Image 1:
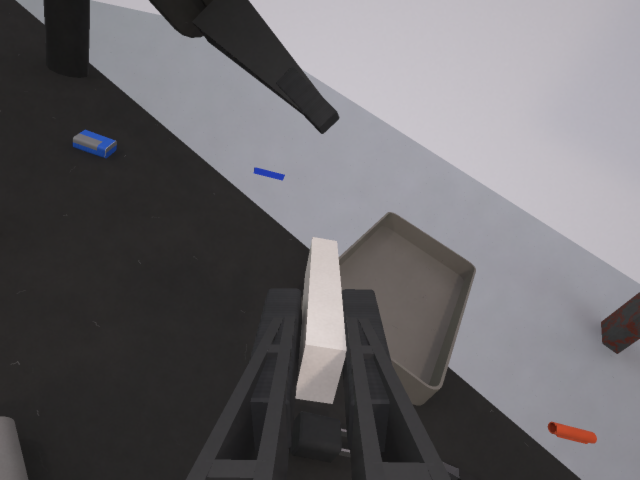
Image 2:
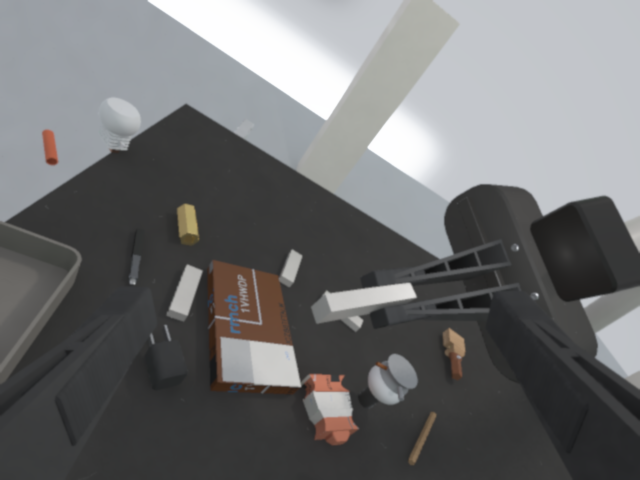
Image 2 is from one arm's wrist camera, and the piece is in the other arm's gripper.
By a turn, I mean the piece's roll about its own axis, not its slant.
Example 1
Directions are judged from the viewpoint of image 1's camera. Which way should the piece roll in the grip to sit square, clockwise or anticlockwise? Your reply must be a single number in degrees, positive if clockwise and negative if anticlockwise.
-10

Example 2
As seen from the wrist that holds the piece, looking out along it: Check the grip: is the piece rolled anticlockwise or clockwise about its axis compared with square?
Clockwise

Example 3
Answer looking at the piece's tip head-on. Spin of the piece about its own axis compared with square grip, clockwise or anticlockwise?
Anticlockwise

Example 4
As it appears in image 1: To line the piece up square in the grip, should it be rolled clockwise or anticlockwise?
Anticlockwise
